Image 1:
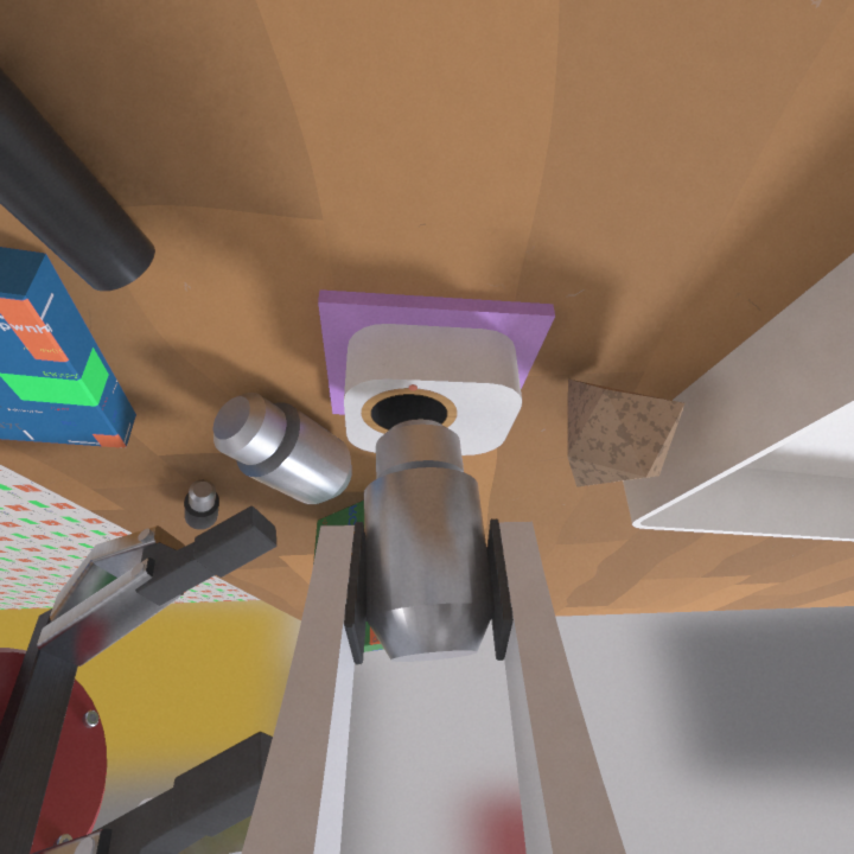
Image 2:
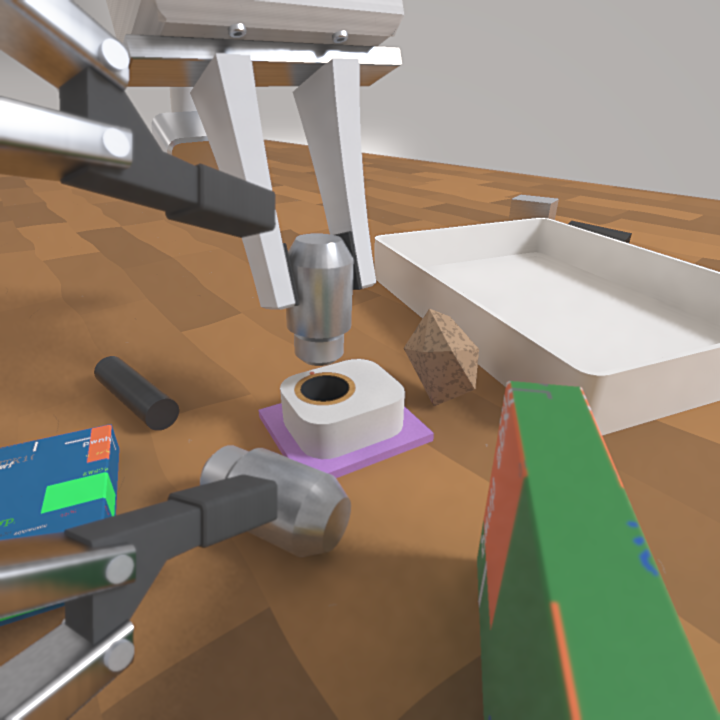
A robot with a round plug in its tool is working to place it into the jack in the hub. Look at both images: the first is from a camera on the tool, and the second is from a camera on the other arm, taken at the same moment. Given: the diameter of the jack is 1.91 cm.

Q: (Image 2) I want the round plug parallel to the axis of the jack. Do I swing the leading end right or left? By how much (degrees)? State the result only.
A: 3 degrees right
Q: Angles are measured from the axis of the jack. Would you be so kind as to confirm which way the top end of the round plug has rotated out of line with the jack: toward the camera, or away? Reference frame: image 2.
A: Away
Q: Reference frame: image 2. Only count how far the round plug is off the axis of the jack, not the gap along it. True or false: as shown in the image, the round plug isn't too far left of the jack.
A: False
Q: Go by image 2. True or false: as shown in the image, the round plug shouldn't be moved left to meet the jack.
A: True
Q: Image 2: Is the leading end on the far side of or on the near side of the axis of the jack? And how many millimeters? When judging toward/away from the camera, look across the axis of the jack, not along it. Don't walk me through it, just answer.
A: 7.1 mm to the far side
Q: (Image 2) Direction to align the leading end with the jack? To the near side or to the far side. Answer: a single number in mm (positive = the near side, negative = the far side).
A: 7.1
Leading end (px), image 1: (417, 434)
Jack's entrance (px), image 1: (409, 414)
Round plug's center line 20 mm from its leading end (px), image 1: (423, 518)
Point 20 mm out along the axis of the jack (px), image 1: (409, 490)
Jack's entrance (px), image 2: (325, 387)
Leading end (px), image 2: (319, 358)
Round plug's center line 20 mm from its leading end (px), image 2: (319, 309)
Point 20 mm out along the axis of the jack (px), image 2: (322, 341)
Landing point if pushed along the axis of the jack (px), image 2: (320, 378)
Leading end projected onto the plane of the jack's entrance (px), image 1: (416, 399)
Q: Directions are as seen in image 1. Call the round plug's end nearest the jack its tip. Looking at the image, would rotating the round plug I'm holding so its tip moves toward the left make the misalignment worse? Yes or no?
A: Yes
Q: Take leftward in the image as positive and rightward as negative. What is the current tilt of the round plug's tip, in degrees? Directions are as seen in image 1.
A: 3°
